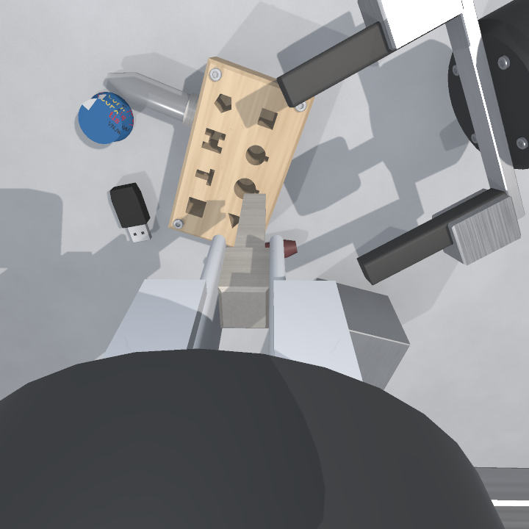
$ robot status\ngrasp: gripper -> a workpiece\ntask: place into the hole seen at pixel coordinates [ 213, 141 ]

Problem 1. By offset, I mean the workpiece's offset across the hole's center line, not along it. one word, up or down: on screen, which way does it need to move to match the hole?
up
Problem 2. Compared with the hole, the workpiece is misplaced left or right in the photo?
Right
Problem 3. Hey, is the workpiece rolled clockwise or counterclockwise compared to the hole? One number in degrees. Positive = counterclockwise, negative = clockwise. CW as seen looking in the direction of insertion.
19
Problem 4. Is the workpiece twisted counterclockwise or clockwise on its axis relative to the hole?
Counterclockwise
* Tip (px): [255, 204]
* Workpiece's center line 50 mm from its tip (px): [249, 253]
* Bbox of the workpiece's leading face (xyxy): [244, 193, 265, 214]
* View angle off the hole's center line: 14 degrees
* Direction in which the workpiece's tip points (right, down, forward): [0.02, -0.48, 0.87]
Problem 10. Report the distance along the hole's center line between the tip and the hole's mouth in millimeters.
Can't tell exactly when looking along the axis: probably 33 to 56 mm. A look from the side would settle it.
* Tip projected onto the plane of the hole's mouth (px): [257, 178]
